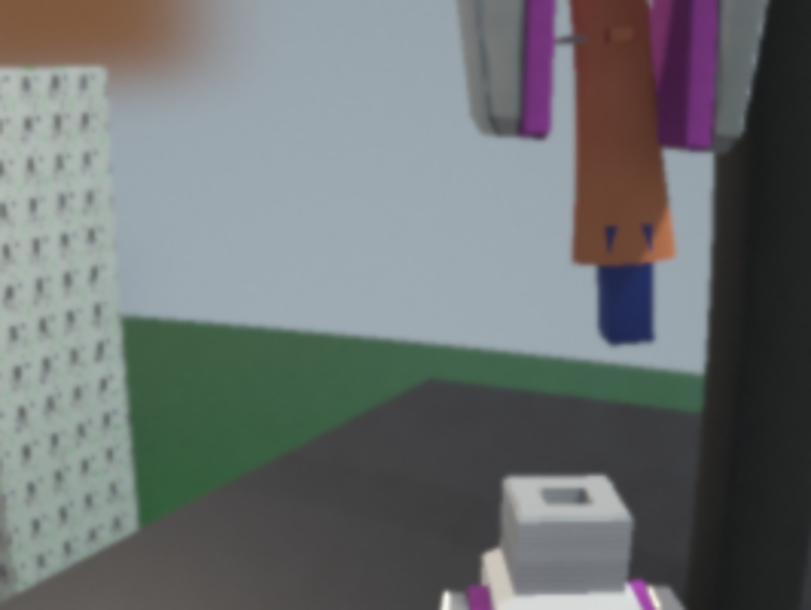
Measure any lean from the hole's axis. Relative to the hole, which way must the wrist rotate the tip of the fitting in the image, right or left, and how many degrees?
Left, 4 degrees

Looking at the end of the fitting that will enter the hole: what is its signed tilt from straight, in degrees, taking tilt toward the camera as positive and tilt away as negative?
-3°

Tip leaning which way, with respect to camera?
Away from the camera.

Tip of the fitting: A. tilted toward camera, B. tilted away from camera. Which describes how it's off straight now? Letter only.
B

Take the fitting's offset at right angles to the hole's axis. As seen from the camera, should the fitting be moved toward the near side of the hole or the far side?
far

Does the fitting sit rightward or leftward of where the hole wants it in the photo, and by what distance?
Rightward, 4.4 mm
